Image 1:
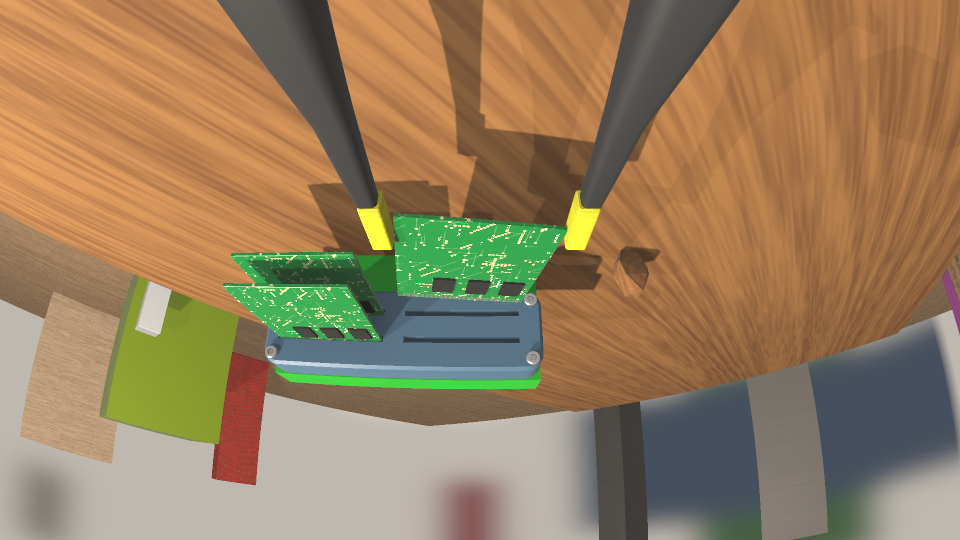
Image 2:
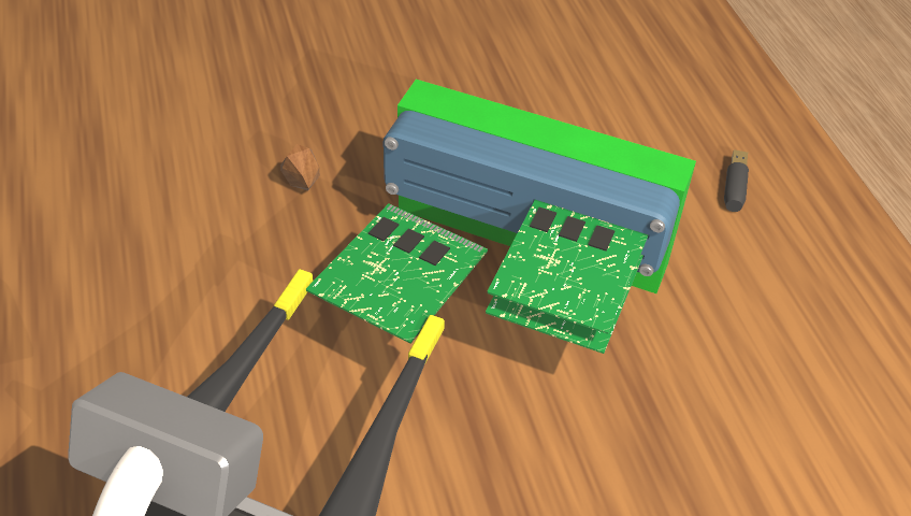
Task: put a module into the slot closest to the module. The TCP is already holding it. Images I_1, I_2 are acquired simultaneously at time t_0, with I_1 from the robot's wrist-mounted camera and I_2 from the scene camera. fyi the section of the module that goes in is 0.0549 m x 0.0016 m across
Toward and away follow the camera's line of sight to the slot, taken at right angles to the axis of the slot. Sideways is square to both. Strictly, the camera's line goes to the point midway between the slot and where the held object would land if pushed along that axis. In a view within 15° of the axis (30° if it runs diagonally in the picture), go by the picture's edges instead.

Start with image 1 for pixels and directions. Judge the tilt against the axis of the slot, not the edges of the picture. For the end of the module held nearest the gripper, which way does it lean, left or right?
right

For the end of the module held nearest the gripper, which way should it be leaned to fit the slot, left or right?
left

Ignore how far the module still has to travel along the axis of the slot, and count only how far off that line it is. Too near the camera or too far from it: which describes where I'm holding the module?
Too near the camera.

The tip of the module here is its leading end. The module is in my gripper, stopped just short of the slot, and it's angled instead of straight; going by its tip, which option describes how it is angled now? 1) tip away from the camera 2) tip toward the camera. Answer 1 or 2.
1

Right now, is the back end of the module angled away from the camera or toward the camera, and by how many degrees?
Toward the camera, 4 degrees
